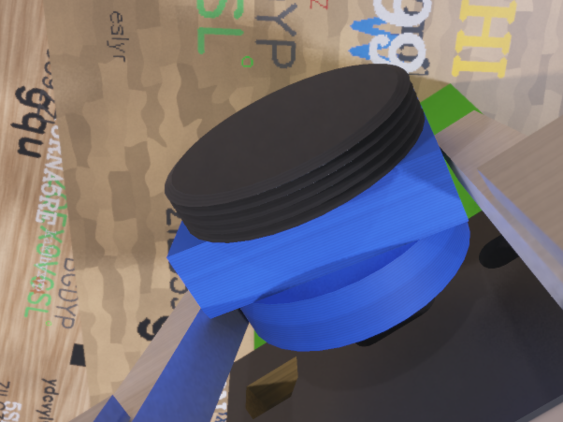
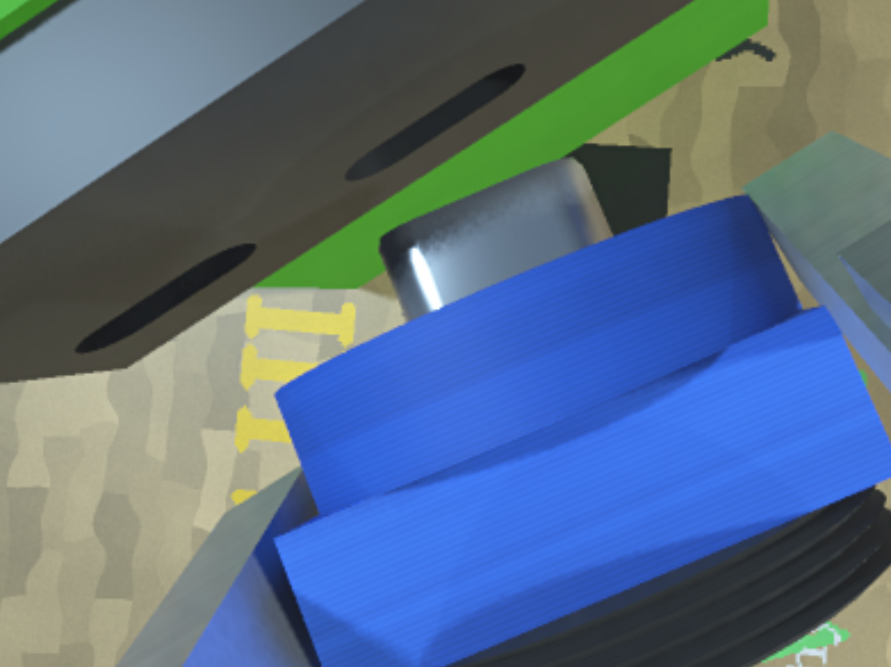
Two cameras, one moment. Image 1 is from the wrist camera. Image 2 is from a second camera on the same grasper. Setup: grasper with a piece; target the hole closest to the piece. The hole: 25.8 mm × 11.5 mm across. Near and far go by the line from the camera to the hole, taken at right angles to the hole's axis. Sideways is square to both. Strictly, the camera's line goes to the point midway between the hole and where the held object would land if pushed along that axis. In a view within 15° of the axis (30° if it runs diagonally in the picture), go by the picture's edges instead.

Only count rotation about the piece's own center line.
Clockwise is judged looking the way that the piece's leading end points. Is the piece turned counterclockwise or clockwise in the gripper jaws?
Clockwise
